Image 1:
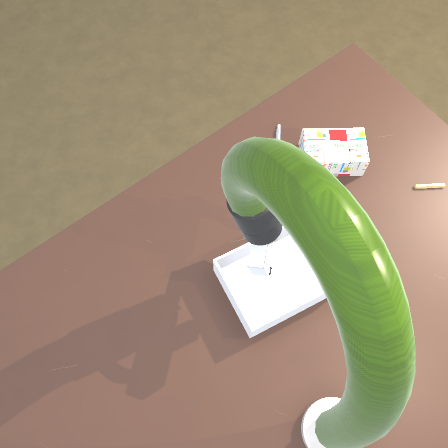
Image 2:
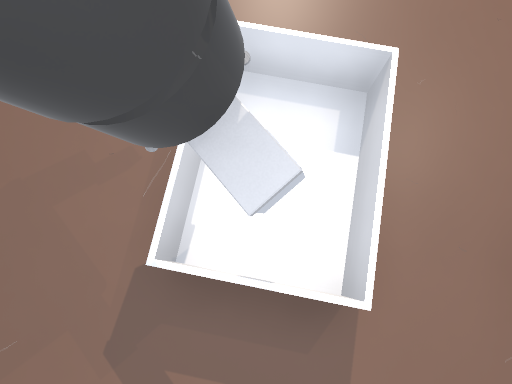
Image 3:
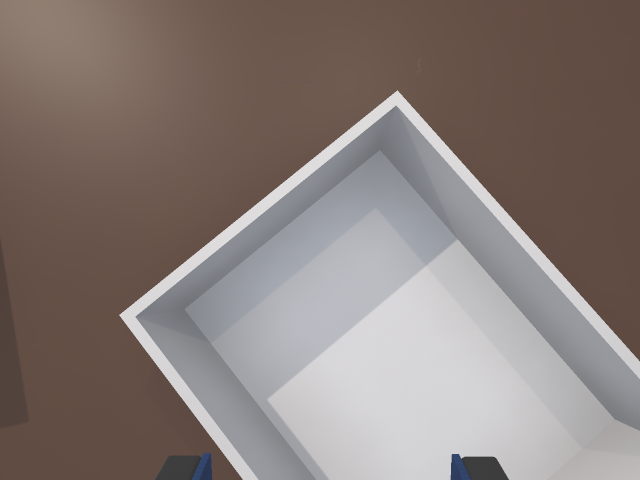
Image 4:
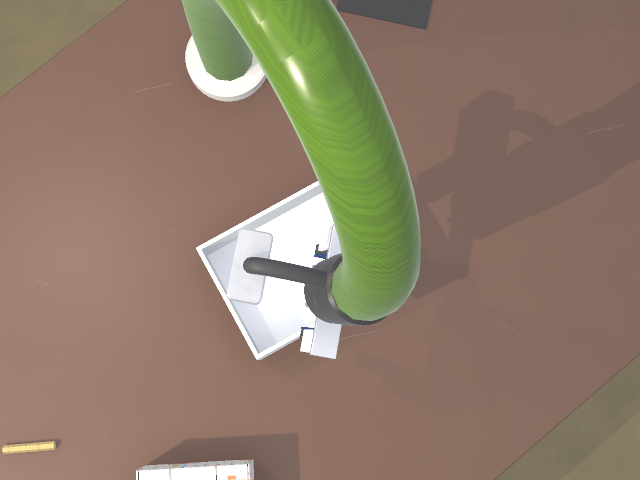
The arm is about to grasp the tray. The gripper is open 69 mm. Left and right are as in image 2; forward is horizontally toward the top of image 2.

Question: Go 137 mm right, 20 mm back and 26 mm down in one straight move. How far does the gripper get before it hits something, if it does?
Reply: About 120 mm
